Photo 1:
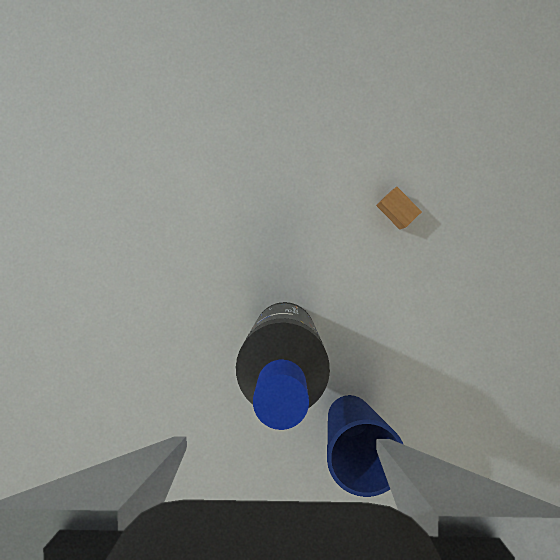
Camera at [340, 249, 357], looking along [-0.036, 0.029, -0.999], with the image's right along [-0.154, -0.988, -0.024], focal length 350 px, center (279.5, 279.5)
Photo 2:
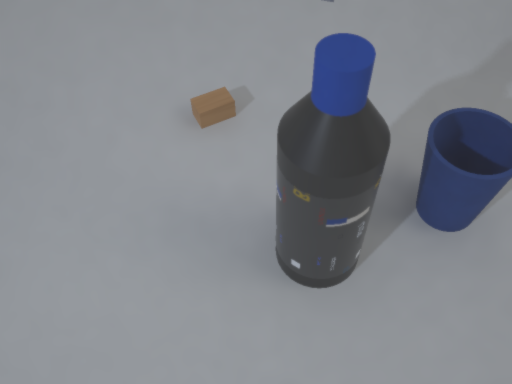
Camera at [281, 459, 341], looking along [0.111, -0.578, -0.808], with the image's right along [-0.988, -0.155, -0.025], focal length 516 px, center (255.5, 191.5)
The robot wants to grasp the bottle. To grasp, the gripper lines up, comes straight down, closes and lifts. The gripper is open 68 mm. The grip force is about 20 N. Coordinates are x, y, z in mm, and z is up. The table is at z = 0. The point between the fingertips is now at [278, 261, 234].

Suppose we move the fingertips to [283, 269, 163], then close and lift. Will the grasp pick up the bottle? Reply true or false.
true

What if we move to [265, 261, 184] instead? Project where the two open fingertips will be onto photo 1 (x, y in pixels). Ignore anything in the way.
[219, 418] and [356, 419]

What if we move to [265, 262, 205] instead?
[209, 437] and [363, 439]

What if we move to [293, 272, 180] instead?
[191, 364] and [324, 365]

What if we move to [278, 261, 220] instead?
[196, 424] and [367, 426]
